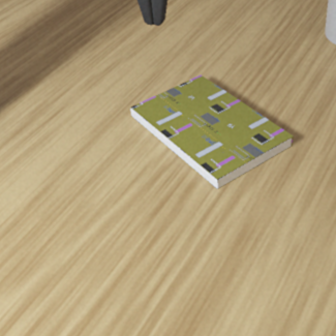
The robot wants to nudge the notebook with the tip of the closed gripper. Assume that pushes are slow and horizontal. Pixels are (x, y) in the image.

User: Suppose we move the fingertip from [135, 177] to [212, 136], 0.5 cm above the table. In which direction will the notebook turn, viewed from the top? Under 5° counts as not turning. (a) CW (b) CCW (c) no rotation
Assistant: b
